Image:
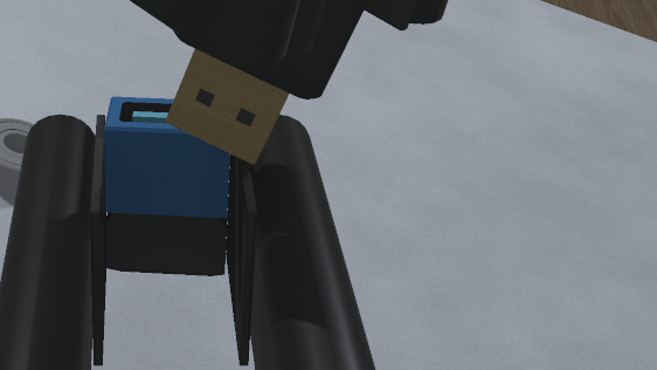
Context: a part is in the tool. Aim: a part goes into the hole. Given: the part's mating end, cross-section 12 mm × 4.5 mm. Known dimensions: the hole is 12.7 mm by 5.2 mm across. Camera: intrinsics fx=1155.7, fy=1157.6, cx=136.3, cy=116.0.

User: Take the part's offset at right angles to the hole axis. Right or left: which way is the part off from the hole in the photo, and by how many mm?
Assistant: Right, 5.7 mm
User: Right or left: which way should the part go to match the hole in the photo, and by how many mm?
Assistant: Left, 5.7 mm
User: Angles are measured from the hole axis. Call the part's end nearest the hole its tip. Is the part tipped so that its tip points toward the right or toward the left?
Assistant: Its tip points toward the left.
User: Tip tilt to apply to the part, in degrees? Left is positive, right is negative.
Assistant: -18°
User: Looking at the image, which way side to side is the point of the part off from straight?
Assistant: Left
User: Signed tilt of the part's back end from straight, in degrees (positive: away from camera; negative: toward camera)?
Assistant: -4°
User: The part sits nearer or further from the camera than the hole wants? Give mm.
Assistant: Nearer, 8.8 mm.
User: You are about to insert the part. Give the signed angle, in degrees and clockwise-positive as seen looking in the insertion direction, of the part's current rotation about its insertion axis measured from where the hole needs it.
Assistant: +14°
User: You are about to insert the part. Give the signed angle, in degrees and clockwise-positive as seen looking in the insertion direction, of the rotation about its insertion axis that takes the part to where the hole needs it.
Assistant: -14°
